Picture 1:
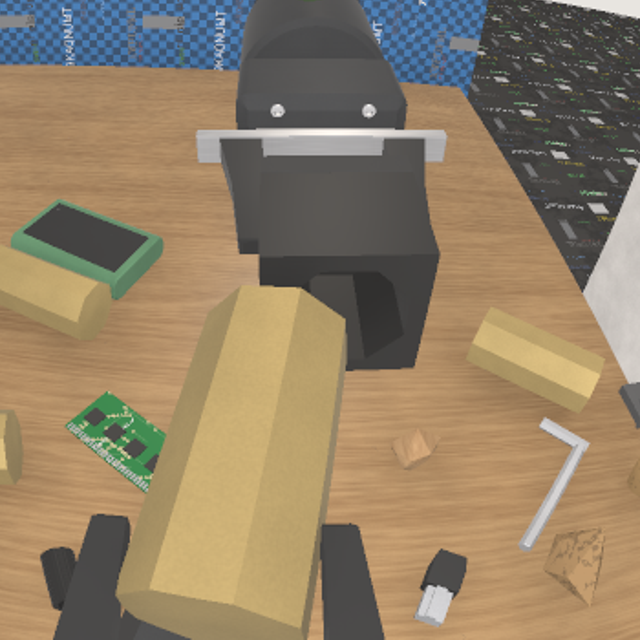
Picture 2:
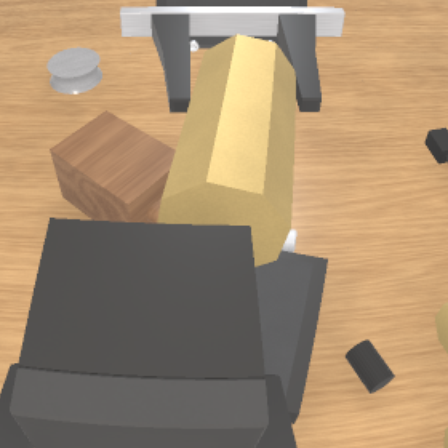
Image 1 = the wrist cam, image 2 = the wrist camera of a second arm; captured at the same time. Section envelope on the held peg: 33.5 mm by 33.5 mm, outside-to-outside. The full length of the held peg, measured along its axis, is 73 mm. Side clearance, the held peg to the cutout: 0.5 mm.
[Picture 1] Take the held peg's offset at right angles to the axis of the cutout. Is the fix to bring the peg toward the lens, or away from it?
Away from the lens, 7.9 mm.
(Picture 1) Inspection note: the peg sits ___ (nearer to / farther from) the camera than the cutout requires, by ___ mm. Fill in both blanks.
Nearer to, 7.9 mm
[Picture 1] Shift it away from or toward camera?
Away
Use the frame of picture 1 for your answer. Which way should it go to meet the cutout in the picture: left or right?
Right
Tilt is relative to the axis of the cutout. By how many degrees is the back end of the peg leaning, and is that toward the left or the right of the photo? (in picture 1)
10°, toward the left.
